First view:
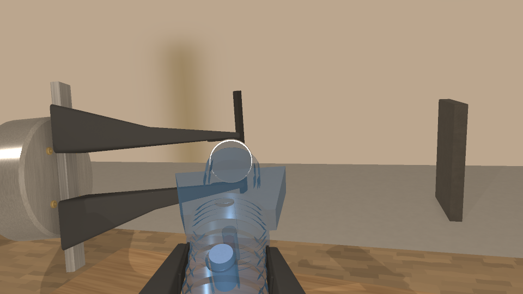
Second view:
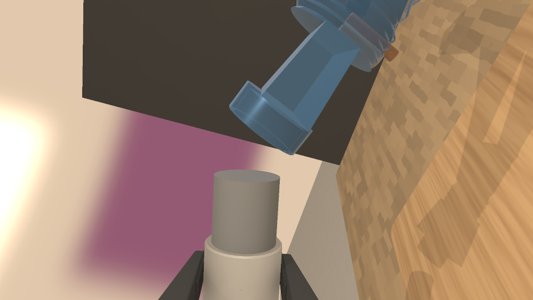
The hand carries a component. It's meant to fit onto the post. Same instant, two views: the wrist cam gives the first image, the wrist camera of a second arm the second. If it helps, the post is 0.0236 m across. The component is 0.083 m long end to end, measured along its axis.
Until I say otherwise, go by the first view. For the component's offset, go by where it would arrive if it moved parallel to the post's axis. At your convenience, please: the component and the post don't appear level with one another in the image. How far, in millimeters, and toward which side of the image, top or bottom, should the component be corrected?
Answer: Toward the top, 4.1 mm

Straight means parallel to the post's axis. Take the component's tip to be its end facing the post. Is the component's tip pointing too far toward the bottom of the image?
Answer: No

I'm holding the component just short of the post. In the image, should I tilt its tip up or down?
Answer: Down

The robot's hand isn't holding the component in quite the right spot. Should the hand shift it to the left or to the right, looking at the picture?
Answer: It should shift it to the left.

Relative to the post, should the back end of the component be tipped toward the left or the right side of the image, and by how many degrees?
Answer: Toward the right side, 2.2 degrees
